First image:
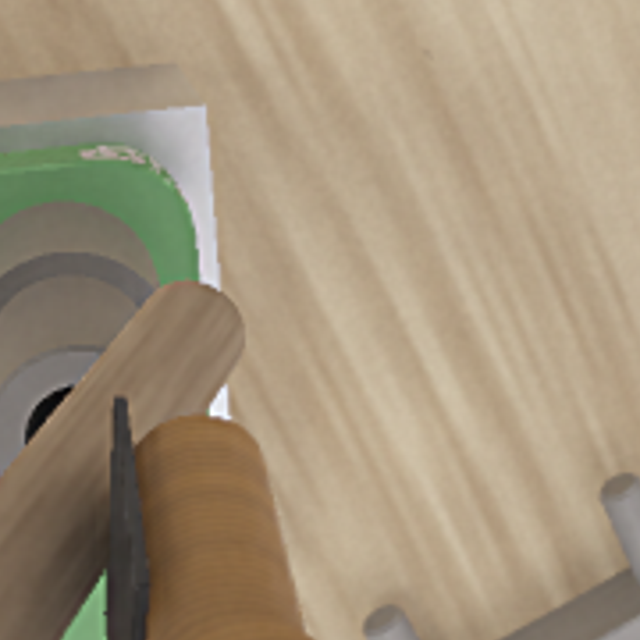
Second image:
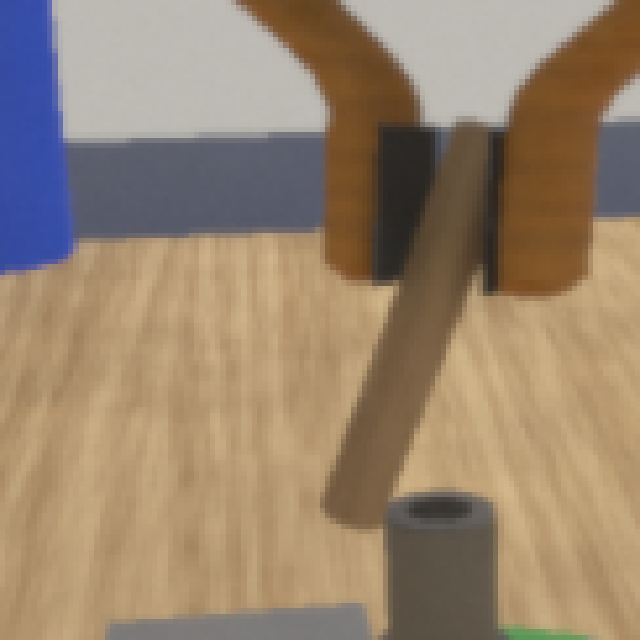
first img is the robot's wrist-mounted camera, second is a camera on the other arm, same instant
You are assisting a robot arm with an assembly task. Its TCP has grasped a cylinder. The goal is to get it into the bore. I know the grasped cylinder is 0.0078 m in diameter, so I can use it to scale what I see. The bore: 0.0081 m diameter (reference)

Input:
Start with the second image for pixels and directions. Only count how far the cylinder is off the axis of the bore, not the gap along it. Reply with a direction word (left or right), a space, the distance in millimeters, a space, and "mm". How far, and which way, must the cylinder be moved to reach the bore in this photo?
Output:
right 10.7 mm
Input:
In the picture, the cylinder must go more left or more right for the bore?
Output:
More right
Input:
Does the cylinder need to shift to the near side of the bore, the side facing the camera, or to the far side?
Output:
far
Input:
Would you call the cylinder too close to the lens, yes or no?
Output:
Yes
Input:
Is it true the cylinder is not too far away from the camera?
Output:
Yes
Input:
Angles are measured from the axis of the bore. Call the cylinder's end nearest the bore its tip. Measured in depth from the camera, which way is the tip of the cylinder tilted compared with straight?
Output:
Away from the camera
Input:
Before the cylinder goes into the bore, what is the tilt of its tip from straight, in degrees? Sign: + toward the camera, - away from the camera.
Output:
-5°
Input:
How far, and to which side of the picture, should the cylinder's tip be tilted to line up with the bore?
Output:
21° to the right
